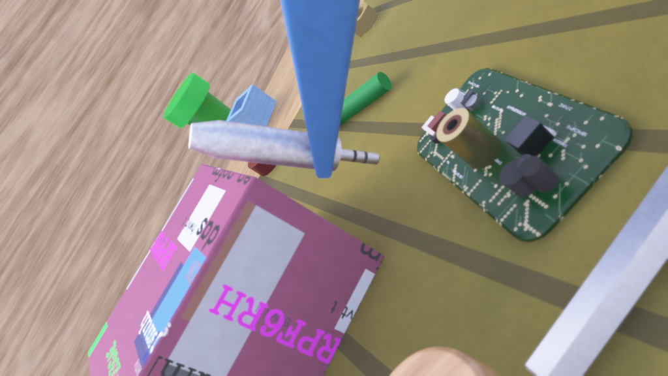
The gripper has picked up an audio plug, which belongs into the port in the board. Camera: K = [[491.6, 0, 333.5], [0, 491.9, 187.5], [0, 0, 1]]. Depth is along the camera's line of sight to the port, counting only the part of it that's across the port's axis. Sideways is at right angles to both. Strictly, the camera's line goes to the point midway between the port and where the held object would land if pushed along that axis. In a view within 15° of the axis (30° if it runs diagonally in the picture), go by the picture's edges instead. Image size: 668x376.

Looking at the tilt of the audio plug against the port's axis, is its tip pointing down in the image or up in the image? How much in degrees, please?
26 degrees up
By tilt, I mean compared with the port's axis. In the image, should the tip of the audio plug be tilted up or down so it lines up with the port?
down
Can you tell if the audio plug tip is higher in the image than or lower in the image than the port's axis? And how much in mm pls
21 mm lower
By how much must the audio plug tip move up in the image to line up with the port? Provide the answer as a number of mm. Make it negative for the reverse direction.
21
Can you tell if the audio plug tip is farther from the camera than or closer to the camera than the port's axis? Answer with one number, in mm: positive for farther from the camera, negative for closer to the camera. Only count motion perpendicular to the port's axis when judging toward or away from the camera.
12
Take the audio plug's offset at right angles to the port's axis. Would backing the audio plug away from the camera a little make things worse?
Yes
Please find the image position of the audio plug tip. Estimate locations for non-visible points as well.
[378, 159]
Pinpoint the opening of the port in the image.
[452, 124]
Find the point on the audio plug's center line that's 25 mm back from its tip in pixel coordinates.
[298, 149]
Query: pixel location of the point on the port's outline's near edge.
[455, 126]
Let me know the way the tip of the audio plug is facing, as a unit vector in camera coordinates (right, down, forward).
[0.93, 0.09, 0.35]
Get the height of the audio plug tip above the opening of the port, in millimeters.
5
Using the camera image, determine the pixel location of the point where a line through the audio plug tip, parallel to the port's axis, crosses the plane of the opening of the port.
[389, 167]
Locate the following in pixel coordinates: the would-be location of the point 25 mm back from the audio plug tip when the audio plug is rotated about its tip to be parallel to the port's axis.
[314, 112]
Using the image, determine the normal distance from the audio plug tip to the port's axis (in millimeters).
24
